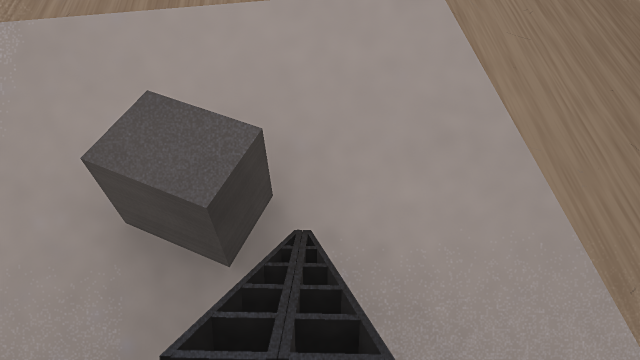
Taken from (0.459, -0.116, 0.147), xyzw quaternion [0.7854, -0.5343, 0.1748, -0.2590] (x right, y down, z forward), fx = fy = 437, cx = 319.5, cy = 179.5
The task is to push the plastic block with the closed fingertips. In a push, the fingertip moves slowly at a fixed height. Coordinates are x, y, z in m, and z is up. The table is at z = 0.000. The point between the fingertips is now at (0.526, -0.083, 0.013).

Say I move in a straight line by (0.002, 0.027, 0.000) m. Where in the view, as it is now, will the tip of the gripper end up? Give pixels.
(236, 207)

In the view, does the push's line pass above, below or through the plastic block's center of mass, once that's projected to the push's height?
Through it

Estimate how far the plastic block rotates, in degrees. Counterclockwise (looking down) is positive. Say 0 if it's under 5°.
0
